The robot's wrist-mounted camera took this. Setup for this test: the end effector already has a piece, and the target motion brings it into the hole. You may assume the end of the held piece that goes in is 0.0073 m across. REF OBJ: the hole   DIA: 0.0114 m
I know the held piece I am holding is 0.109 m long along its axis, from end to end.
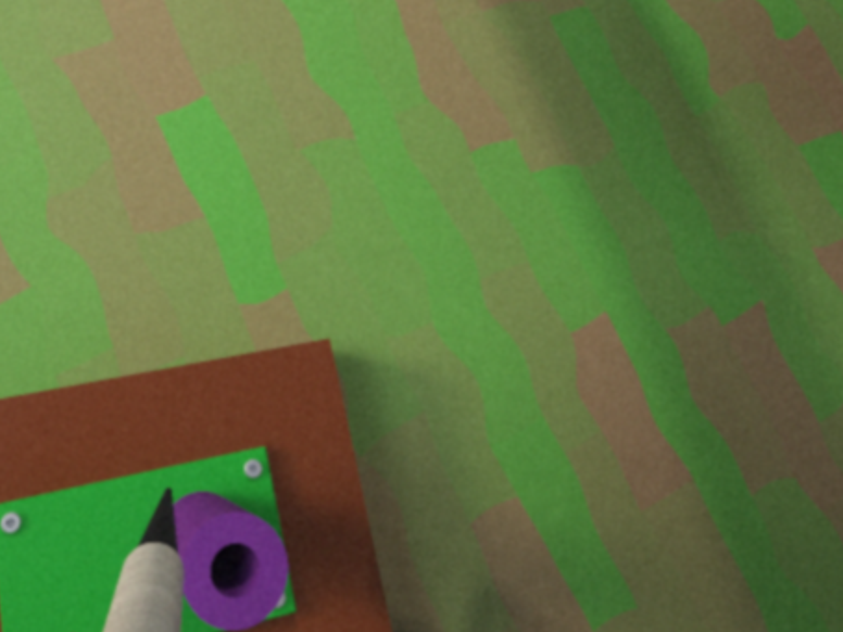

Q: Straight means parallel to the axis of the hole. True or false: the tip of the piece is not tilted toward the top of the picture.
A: False
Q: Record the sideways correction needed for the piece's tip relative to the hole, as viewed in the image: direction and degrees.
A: Left, 7°
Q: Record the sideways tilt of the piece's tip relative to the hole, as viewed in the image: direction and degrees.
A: Right, 7°
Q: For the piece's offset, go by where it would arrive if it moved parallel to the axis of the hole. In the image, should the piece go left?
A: No
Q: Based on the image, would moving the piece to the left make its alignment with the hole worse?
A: Yes
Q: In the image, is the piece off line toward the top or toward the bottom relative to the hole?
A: Toward the top
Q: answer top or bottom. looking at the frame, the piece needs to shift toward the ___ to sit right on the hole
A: bottom
